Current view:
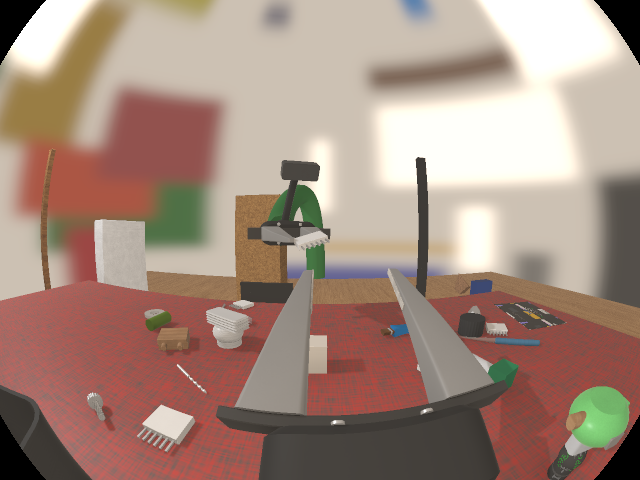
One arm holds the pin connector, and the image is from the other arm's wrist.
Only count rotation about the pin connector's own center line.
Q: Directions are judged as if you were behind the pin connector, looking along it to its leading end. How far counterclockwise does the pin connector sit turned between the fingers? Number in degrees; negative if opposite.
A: -17
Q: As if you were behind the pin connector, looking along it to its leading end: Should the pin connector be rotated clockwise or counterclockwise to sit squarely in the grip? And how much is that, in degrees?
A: counterclockwise, 17°
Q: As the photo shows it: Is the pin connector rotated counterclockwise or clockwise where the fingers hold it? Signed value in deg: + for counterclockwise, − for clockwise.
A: 17
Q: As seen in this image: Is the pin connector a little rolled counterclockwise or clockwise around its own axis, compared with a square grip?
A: counterclockwise
